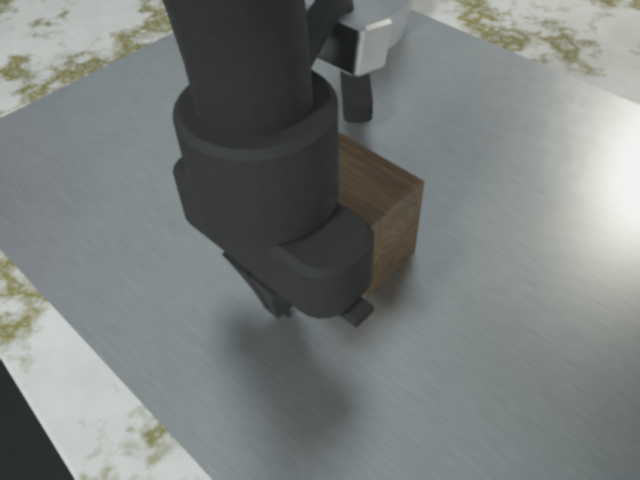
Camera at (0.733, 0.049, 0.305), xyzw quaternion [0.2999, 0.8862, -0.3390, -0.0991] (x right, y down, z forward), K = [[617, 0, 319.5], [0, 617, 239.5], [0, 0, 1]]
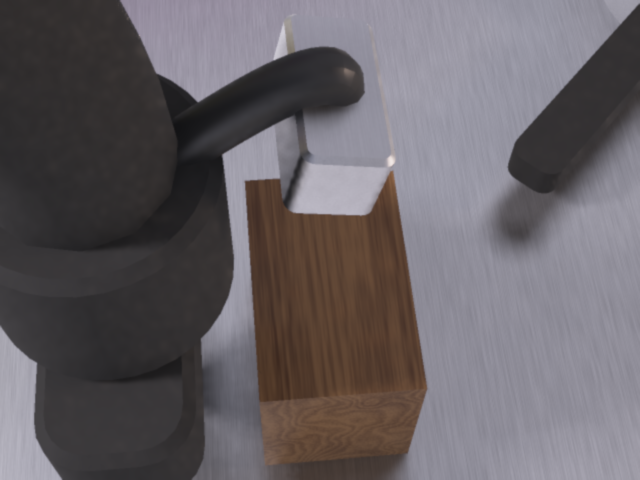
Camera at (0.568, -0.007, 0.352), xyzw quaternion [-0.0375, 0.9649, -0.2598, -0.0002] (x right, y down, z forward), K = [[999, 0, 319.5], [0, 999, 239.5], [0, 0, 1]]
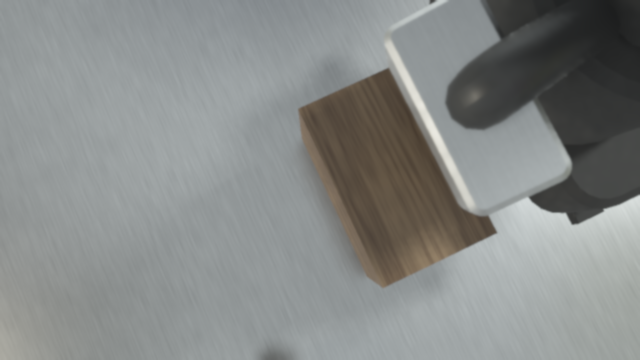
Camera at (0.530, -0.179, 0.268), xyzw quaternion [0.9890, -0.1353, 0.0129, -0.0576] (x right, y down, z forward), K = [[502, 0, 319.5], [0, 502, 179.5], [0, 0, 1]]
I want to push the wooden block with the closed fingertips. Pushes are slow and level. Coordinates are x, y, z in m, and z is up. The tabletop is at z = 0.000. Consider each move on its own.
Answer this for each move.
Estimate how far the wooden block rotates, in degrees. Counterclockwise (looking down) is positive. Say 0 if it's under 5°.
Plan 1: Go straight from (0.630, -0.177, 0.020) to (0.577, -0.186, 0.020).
-32
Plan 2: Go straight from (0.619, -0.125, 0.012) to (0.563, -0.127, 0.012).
17
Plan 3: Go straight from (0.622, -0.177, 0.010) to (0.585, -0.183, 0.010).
-17
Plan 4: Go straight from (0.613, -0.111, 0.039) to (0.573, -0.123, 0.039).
26
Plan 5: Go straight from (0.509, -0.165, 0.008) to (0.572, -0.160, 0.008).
0
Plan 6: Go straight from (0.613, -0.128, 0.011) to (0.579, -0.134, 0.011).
16
